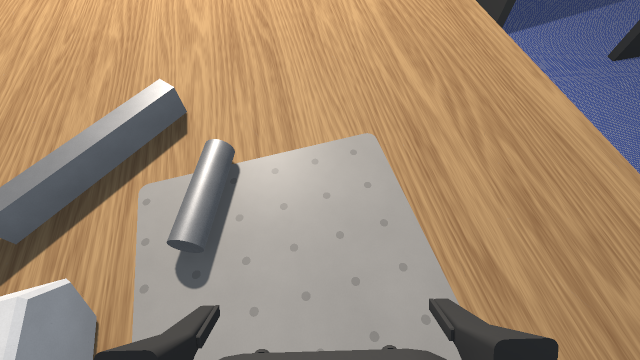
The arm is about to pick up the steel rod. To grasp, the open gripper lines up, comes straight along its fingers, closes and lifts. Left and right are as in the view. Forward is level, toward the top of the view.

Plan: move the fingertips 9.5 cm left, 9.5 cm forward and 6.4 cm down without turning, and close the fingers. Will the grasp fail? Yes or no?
No

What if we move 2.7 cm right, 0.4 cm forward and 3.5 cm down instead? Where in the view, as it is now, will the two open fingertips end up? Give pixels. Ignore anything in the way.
[290, 312] and [458, 307]
